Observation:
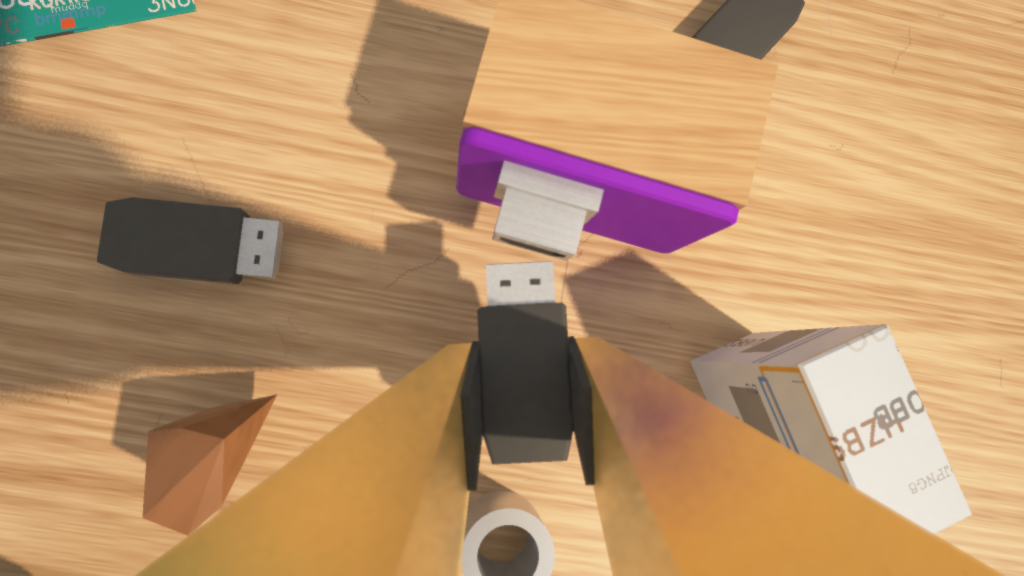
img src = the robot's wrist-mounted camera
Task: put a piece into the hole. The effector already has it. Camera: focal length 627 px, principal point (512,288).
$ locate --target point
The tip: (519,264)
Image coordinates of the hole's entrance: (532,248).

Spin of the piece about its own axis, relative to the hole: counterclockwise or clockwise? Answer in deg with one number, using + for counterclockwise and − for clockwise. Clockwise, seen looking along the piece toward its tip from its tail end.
+8

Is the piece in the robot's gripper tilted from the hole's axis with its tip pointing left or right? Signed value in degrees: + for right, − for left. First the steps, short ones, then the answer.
Tip at (519,264)
30 mm back along its center line: (526,408)
If it were straight, that would be at (482,403)
The difference has a component of 44.5 px right
At about 4.87 px/mm, that's 44.5 / 4.87 = 9.1 mm
Its tail end leans asin(9.1 / 30) = 18° that way, so its tip points left
Answer: -18

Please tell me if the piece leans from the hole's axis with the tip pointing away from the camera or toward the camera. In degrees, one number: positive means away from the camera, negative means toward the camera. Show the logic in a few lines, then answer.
If it were straight, the piece would be seen about 80° from end-on
It's seen about 80° from end-on
Its tail end leans 80 - 80 = 0°
Answer: 0

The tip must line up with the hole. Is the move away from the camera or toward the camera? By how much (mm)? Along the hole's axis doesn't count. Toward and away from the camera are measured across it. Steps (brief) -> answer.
Tip at (519,264), hole at (532,248)
Gap along the axis ≈ 4.2 mm
Pushed straight in, it lands at (524,245)
Its miss has a component of 0.6 px toward the camera
Scale that way ≈ 0.92 px/mm
Offset = 0.6 / 0.92 = 0.7 mm
Answer: away, 0.7 mm

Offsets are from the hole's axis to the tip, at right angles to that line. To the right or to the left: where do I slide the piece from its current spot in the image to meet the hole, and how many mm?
To the right, 1.8 mm

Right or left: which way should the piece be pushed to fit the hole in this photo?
It should be pushed to the right.
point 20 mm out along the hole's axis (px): (508,338)
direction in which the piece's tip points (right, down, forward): [-0.05, -0.99, 0.14]
